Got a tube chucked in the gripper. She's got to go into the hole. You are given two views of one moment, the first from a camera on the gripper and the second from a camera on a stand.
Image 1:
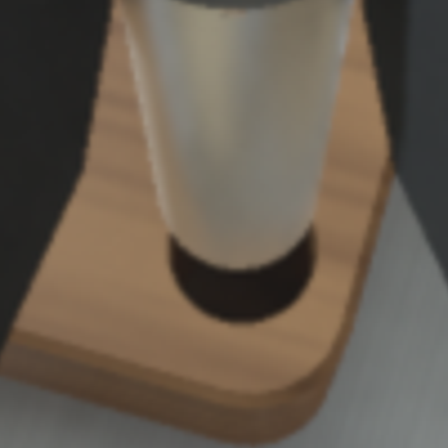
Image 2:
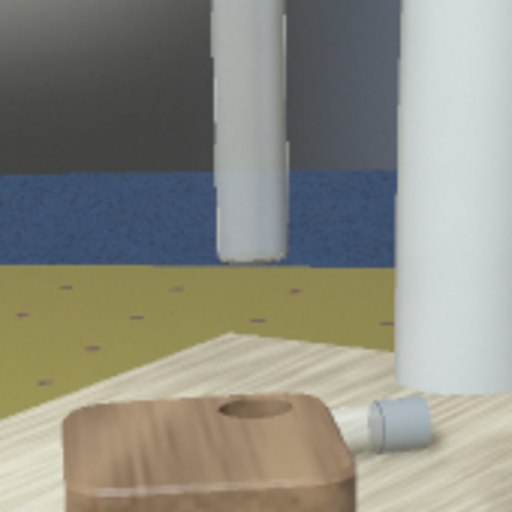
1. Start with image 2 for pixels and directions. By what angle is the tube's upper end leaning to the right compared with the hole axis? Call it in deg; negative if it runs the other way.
0
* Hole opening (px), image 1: x=242, y=248
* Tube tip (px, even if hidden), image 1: x=238, y=189
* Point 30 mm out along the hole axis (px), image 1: x=242, y=196
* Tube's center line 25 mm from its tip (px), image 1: x=238, y=131
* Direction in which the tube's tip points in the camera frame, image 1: [-0.01, 0.33, 0.94]
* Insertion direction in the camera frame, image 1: [-0.01, 0.33, 0.94]
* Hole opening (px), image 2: x=255, y=408
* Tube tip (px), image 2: x=252, y=257
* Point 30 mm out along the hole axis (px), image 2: x=253, y=268
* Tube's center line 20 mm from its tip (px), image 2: x=251, y=159
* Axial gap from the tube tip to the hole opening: 32.3 mm
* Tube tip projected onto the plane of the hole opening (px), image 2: x=255, y=408
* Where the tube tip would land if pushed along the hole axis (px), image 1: x=239, y=245
